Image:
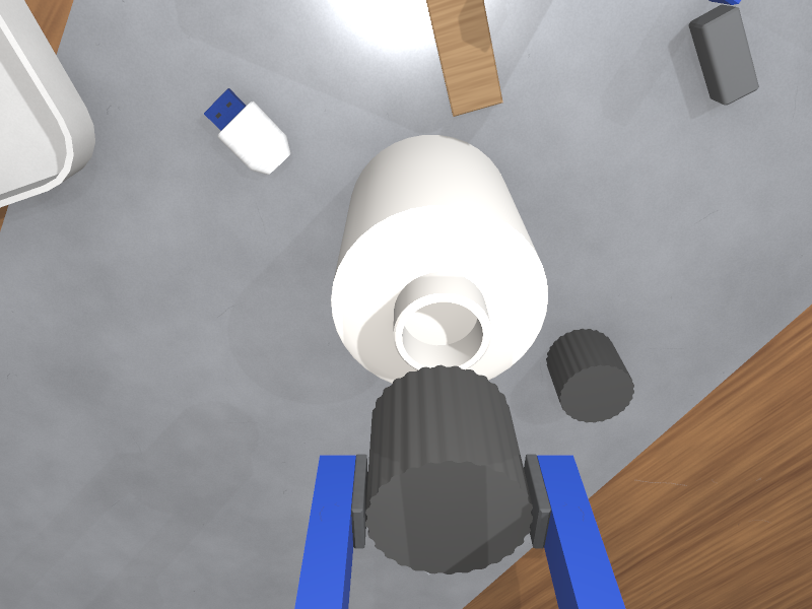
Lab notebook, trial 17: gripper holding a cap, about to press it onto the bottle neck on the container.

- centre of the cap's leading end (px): [440, 421]
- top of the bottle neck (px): [442, 336]
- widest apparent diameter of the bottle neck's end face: 95 px
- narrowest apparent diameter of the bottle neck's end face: 78 px
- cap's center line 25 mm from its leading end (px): [447, 502]
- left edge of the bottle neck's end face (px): [395, 341]
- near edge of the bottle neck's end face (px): [438, 296]
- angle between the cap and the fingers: 0 deg
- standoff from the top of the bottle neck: 36.7 mm
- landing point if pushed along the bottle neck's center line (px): [433, 337]
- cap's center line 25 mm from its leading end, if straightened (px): [447, 502]
